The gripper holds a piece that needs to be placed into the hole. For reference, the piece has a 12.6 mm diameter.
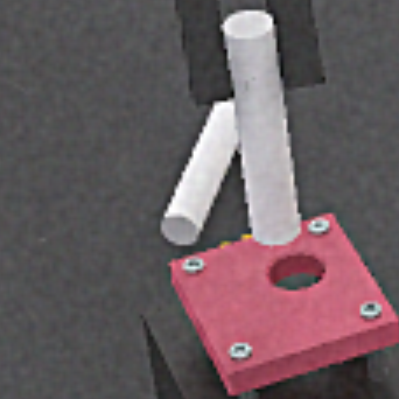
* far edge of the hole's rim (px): [293, 252]
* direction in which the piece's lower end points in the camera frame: [0.11, 0.83, 0.54]
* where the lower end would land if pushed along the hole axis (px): [283, 282]
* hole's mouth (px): [296, 269]
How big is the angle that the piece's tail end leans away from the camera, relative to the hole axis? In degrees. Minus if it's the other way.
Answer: 0.0
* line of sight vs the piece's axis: 52.3°
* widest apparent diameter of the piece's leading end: 48 px
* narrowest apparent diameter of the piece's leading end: 30 px
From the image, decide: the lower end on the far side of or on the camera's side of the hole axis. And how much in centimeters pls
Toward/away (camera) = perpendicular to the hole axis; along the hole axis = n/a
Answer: 0.46 cm to the camera's side
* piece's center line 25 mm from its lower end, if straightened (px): [265, 153]
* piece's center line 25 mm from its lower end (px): [265, 153]
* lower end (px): [276, 230]
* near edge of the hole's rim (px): [298, 287]
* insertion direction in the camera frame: [0.11, 0.83, 0.54]
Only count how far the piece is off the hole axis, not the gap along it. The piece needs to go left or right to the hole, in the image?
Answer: Right
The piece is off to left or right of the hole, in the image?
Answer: Left
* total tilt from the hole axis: 0.1°
